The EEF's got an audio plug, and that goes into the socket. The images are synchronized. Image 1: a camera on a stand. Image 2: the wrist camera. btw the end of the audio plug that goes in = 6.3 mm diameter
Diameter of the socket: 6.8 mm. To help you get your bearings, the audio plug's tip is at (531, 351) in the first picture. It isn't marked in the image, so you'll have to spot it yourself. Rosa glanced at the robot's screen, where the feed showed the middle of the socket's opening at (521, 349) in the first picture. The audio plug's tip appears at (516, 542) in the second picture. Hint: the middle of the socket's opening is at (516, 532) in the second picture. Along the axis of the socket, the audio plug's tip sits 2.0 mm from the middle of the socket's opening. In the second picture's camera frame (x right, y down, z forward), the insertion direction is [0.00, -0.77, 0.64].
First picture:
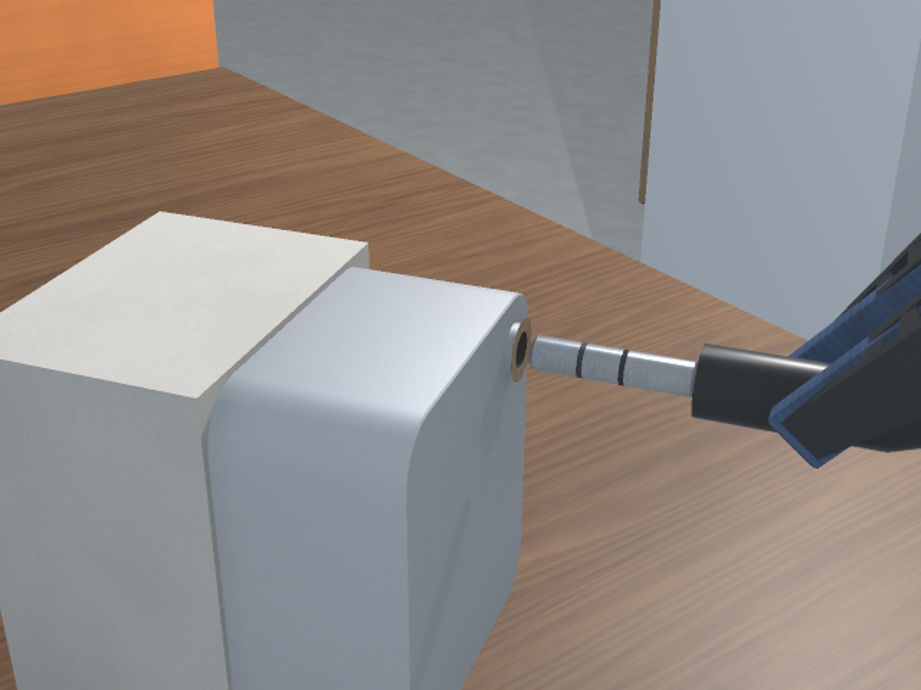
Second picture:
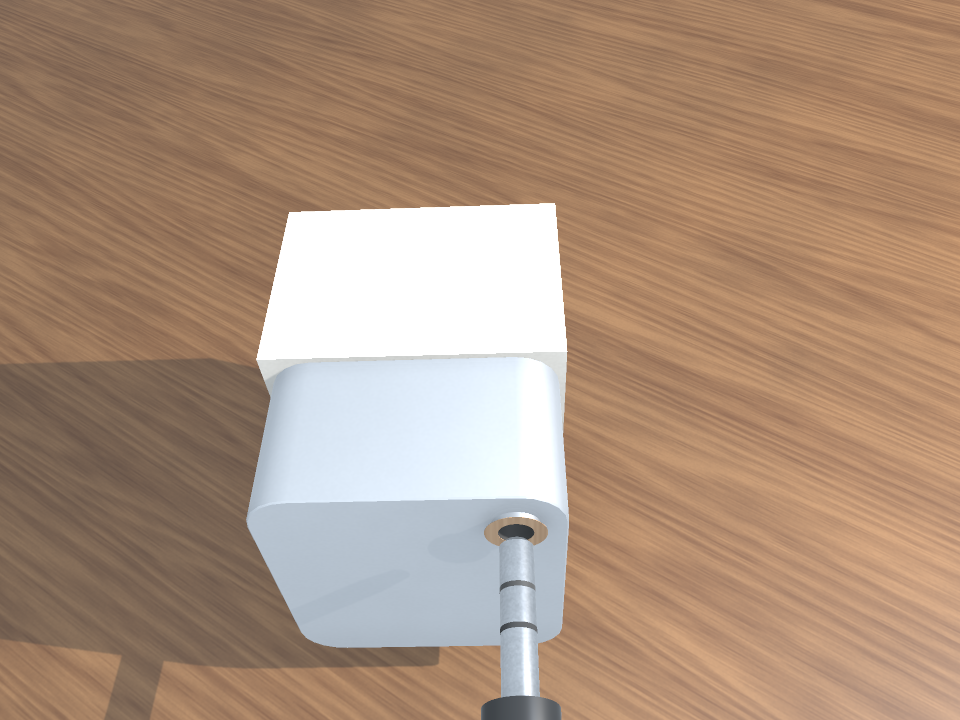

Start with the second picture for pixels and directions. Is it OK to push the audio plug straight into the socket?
Yes. It's lined up and straight, so slide it straight in.
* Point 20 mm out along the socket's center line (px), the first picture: (630, 368)
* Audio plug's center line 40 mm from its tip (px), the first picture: (757, 390)
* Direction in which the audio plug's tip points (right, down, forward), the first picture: [-0.94, -0.16, 0.30]
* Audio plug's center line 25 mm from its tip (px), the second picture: (520, 678)
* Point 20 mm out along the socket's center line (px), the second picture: (518, 637)
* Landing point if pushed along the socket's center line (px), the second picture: (516, 533)
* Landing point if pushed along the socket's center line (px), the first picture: (521, 349)
